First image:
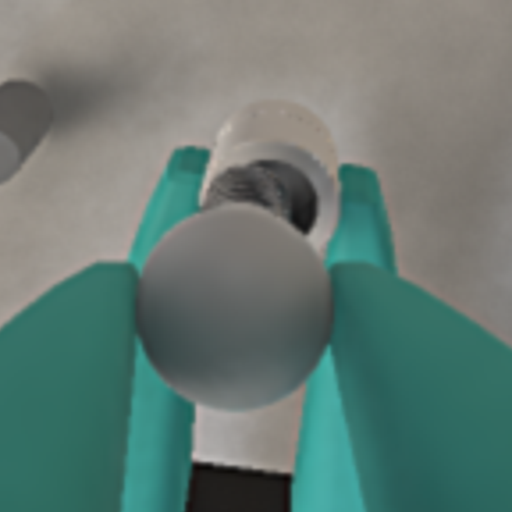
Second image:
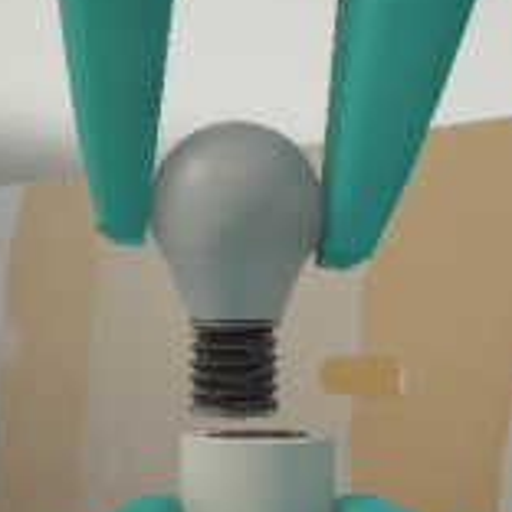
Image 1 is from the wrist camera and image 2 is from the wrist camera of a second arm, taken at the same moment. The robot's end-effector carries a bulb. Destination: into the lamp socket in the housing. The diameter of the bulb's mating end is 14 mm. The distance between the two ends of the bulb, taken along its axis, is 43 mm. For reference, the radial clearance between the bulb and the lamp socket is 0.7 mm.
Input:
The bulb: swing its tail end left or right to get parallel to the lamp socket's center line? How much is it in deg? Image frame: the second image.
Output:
Left, 1°
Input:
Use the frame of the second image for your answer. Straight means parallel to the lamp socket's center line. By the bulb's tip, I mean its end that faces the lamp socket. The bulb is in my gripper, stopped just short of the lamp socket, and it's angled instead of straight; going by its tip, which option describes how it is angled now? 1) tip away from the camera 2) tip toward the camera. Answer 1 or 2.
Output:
1
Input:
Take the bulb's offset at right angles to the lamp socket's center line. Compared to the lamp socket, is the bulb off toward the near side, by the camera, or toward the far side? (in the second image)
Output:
Toward the far side, 1.2 mm.
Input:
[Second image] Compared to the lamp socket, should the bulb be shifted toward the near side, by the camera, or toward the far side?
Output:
Toward the near side, 1.2 mm.
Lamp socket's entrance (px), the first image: (269, 206)
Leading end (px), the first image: (247, 203)
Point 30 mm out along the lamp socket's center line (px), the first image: (260, 289)
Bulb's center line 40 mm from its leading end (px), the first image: (228, 352)
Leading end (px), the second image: (233, 411)
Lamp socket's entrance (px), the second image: (257, 434)
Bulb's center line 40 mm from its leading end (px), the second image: (236, 140)
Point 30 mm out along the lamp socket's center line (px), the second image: (257, 231)
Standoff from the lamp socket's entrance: 3.2 mm
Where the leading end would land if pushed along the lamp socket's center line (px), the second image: (233, 433)
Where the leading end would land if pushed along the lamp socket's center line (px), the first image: (248, 195)
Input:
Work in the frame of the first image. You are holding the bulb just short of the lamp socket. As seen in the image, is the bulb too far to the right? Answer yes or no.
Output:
No
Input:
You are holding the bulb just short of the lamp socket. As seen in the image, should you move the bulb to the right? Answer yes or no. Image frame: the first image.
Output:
Yes
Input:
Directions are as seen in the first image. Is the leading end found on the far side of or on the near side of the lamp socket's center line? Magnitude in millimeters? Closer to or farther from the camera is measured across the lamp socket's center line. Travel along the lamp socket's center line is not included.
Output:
Near side, 1.2 mm
